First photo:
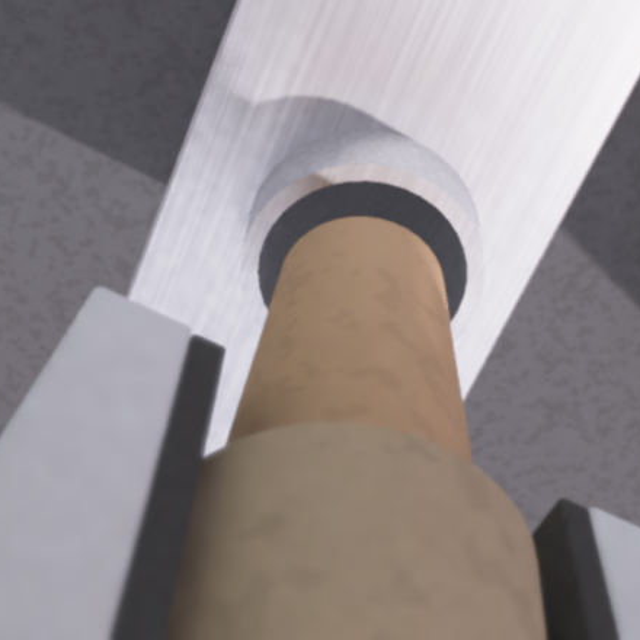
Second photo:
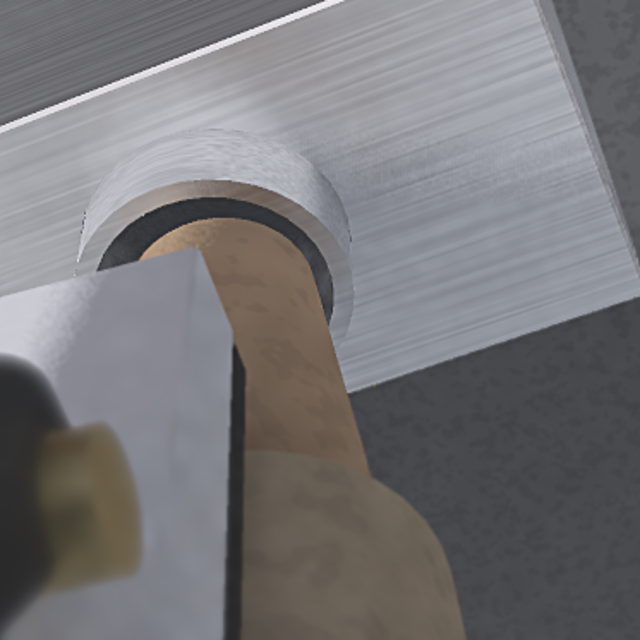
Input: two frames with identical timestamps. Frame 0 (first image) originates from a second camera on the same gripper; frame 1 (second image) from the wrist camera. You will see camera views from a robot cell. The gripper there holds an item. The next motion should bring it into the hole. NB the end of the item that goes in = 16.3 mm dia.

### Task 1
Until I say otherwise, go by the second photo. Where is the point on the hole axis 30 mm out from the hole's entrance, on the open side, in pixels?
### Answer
[198, 618]
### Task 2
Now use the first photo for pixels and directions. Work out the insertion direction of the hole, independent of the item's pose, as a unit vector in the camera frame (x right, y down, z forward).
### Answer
[0.00, -0.43, 0.90]
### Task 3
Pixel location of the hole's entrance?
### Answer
[362, 276]
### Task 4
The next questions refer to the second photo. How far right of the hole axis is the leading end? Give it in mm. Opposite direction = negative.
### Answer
0.6
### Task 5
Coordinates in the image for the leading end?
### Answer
[221, 298]
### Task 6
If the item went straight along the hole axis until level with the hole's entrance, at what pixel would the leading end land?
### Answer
[222, 293]
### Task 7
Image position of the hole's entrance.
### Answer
[213, 298]
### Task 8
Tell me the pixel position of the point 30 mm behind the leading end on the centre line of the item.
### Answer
[244, 610]
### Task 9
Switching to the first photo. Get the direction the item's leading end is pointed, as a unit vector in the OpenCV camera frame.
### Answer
[0.03, -0.49, 0.87]
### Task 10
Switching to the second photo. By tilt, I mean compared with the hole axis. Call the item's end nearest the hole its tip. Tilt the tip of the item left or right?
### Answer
Right
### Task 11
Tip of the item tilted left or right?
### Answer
Left
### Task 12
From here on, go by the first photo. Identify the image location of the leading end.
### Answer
[361, 287]
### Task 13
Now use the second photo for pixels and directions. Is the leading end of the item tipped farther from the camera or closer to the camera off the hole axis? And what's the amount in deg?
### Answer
farther, 1°
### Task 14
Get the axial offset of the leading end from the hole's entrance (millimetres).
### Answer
0.6 mm
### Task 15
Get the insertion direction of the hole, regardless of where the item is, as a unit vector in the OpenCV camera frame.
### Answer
[0.00, -0.52, 0.85]
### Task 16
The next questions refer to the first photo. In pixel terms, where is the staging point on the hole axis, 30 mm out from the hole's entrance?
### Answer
[356, 530]
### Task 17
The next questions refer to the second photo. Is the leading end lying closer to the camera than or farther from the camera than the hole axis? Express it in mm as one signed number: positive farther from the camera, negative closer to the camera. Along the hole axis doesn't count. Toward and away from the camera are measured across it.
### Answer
-0.5
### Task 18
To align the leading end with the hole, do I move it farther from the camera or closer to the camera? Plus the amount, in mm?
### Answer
farther, 0.5 mm
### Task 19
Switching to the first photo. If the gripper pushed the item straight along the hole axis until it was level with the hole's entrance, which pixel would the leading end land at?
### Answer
[361, 284]
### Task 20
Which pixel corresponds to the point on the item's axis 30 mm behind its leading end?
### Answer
[339, 571]
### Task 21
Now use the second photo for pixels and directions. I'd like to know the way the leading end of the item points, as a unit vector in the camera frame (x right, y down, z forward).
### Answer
[-0.06, -0.50, 0.86]
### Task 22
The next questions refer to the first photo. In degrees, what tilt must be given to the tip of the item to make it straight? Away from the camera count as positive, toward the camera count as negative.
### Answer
+4°
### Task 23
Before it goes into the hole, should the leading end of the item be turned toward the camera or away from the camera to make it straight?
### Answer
away
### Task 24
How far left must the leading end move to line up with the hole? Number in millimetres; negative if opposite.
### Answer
-0.1
